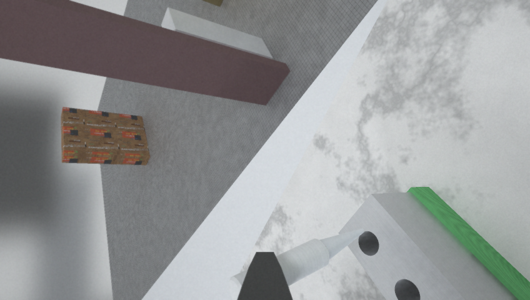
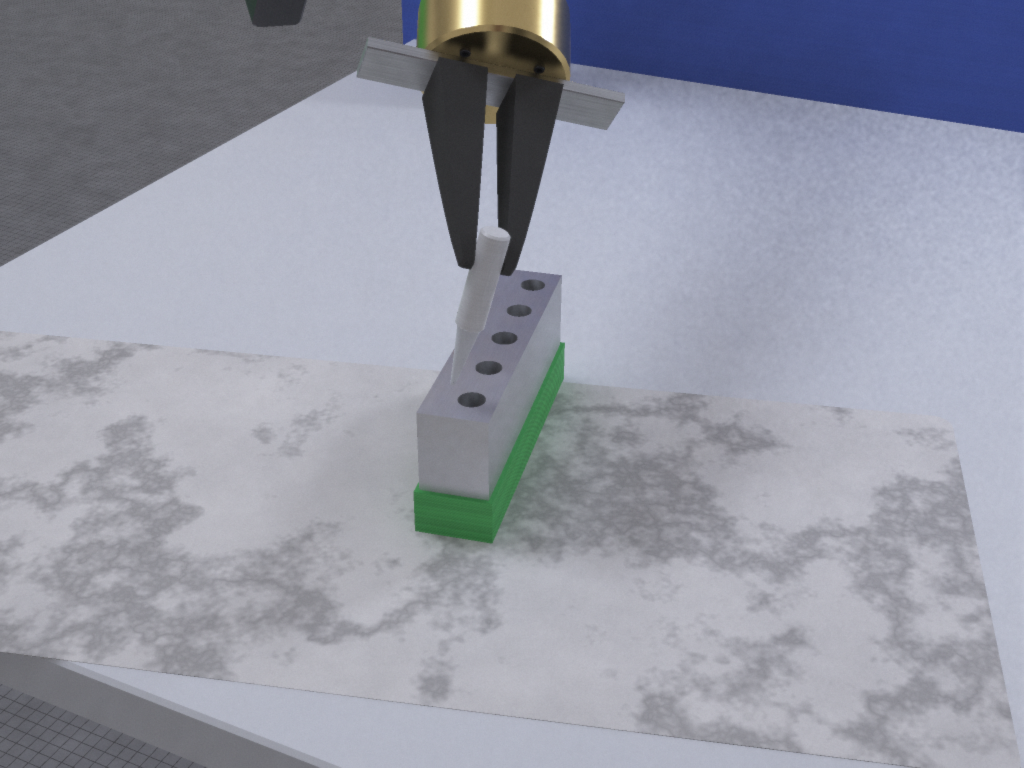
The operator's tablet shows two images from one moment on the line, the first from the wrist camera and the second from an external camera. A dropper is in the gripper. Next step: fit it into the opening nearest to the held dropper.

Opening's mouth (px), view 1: [368, 243]
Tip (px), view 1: [362, 230]
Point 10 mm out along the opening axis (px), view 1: [356, 245]
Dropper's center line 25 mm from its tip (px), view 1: [327, 248]
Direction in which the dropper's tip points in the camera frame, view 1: [0.82, -0.20, 0.54]
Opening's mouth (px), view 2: [471, 399]
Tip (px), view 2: [452, 384]
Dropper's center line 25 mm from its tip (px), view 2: [466, 335]
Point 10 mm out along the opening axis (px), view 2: [471, 380]
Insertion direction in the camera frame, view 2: [-0.01, 0.85, 0.52]
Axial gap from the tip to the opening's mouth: 8.7 mm
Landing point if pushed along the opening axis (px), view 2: [452, 401]
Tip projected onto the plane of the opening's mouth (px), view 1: [372, 228]
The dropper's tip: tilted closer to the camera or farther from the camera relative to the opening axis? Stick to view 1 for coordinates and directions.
Closer
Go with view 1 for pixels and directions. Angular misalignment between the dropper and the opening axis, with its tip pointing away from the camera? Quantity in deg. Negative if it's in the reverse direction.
-9
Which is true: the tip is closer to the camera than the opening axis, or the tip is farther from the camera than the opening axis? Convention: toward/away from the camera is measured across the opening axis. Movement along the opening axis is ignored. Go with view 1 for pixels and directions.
Closer
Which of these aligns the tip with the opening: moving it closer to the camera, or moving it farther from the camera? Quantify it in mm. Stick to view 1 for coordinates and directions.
5.0 mm farther
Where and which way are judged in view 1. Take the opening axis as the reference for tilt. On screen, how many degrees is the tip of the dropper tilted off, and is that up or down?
12°, up
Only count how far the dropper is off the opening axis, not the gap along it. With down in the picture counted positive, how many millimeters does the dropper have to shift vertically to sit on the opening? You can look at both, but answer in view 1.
6.7 mm
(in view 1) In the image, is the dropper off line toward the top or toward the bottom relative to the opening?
Toward the top
